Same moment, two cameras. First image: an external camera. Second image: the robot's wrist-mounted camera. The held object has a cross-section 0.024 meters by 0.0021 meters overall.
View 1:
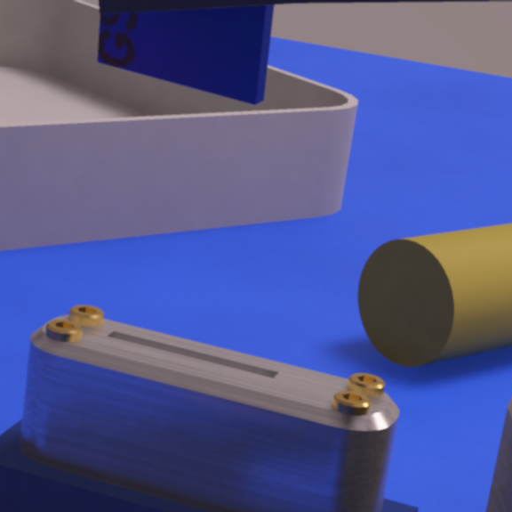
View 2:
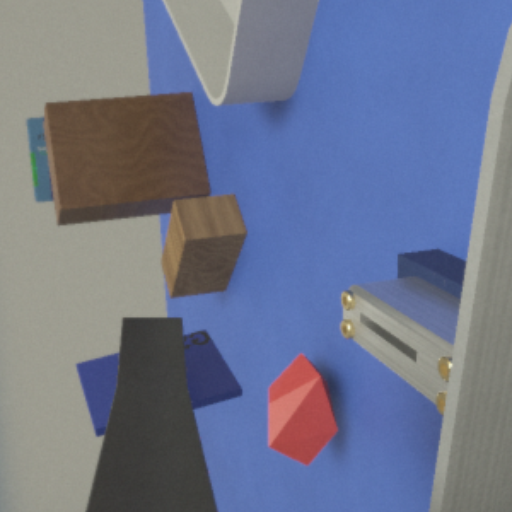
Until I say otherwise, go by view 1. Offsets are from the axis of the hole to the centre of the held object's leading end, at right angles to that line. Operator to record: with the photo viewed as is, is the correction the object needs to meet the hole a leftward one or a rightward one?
Rightward
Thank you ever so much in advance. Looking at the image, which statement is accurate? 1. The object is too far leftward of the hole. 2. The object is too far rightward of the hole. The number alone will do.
1
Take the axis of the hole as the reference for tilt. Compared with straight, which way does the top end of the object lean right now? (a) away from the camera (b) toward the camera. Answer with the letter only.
b
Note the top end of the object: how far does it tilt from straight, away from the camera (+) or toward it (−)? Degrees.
-7°
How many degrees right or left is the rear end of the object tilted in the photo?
2° left.
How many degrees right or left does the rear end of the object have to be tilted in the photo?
2° right.
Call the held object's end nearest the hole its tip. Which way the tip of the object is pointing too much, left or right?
It points too much to the right.
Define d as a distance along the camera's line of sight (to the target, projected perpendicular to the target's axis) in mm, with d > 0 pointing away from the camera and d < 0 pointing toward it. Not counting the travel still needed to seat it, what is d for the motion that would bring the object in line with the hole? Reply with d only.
0.7
